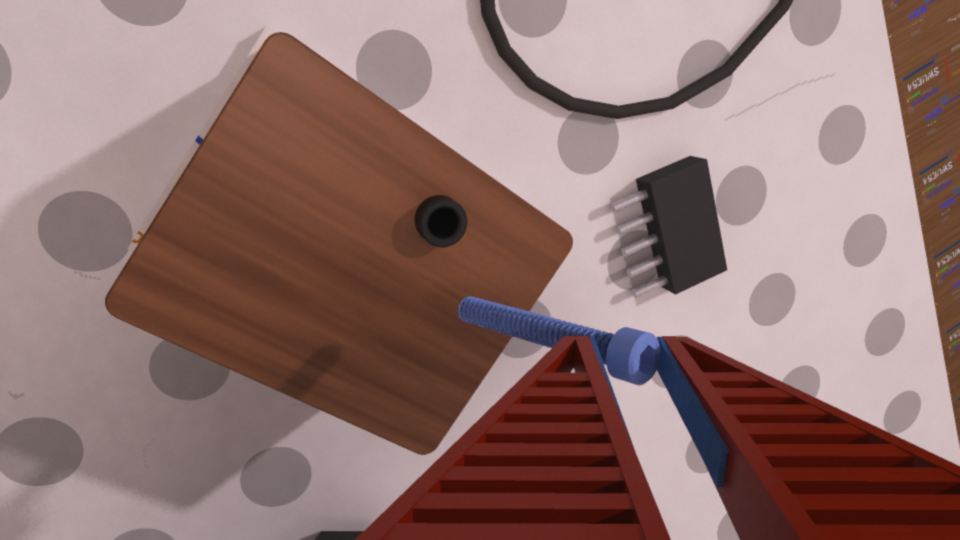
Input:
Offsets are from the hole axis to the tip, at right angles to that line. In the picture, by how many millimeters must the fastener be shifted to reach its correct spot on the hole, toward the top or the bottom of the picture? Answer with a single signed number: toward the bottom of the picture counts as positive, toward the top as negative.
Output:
-12.6 mm
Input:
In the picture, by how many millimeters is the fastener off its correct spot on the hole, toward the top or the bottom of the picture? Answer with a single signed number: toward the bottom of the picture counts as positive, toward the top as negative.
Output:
+12.6 mm
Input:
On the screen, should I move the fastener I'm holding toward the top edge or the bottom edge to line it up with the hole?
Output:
top
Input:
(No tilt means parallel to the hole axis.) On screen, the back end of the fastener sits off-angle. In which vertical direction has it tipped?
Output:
Up
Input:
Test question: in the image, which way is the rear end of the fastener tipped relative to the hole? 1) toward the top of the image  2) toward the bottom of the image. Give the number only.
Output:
1
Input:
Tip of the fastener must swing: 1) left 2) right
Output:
2
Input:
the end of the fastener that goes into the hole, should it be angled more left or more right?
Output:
right
